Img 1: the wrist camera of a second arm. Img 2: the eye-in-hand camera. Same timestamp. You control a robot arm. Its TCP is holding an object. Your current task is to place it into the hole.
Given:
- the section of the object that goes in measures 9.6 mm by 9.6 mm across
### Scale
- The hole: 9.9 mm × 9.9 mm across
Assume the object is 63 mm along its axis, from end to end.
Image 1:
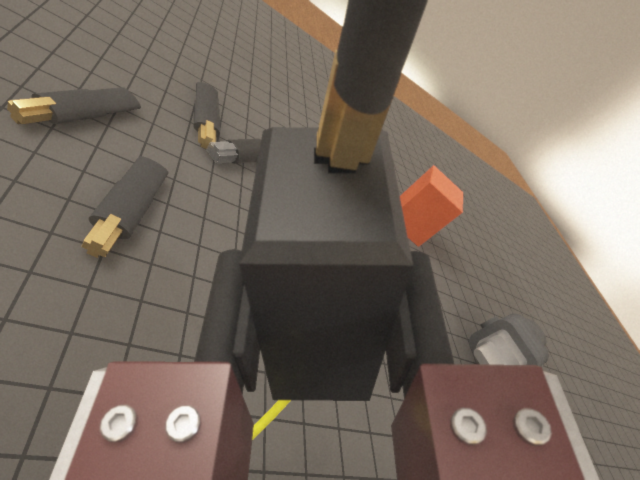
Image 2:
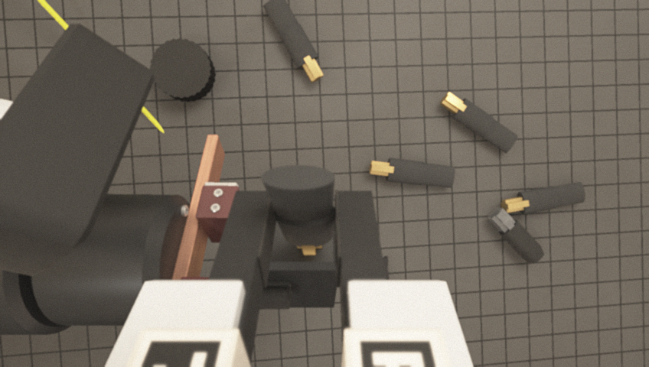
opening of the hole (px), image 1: [341, 155]
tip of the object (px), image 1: [342, 151]
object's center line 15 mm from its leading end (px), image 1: [365, 71]
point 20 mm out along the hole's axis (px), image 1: [348, 40]
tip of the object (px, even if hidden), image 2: [310, 242]
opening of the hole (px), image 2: [310, 243]
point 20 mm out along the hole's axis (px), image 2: [308, 220]
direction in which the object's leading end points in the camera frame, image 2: [0.00, 0.39, 0.92]
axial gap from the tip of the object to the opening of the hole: 1.0 mm
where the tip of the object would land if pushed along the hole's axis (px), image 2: [310, 243]
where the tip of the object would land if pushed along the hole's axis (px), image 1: [341, 155]

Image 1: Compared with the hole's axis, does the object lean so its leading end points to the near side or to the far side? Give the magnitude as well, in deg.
0°

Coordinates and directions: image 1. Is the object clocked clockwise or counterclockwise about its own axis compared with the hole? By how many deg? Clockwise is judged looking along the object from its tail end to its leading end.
0°

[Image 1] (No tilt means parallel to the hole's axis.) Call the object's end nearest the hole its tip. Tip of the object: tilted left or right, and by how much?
Left by 10°

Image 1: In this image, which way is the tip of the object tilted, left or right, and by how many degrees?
Left, 10 degrees

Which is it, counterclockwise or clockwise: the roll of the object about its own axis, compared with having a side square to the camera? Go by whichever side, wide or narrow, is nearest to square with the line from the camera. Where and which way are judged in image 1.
counterclockwise
